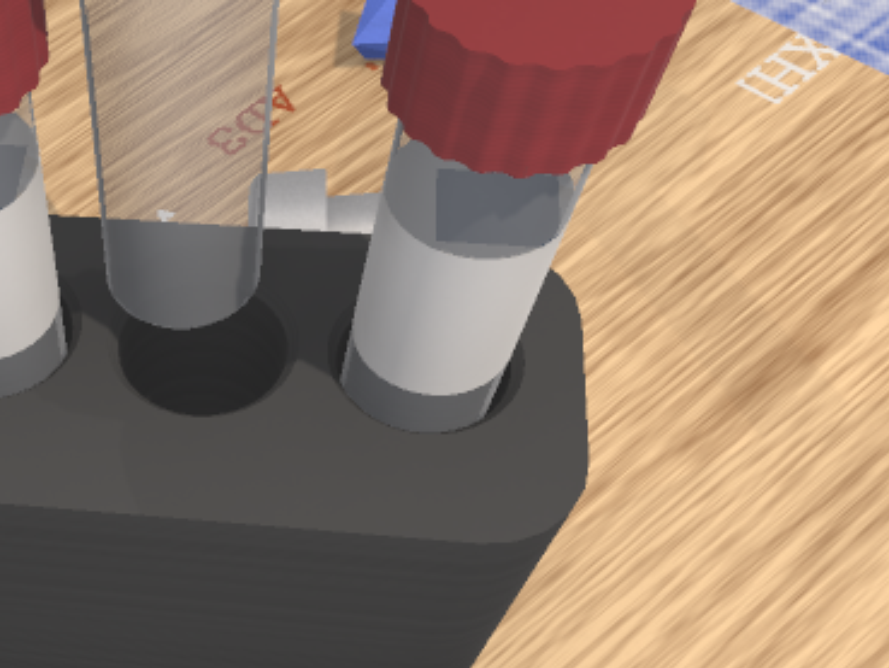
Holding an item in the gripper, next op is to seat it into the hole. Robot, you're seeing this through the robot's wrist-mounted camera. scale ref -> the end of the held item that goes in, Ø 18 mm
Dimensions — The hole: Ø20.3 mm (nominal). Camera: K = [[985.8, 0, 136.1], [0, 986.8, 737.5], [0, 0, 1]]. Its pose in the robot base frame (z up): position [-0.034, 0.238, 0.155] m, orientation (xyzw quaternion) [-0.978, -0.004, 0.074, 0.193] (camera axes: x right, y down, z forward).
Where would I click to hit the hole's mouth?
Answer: (202, 339)
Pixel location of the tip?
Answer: (183, 278)
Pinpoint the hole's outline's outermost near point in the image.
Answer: (201, 408)
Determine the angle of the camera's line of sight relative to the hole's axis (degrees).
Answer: 44
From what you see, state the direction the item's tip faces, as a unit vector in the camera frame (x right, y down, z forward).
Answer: [0.06, 0.41, 0.91]
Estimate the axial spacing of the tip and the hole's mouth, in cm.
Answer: 0.31
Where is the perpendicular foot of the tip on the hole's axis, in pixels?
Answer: (203, 319)
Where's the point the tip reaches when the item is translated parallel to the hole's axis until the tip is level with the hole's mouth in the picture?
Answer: (183, 298)
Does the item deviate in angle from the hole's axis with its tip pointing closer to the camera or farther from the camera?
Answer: closer
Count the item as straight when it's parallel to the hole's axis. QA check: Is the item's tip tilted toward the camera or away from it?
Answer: The tip is tilted 2° toward the camera.
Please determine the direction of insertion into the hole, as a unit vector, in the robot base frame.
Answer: [-0.11, 0.01, -0.99]
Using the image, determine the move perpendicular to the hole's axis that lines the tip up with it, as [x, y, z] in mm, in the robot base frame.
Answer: [2.4, -6.3, -0.3]
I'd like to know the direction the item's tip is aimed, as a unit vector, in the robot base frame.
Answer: [-0.09, -0.03, -1.00]
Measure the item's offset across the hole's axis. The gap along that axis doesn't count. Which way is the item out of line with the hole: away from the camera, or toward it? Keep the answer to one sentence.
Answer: It is out of line away from the camera.
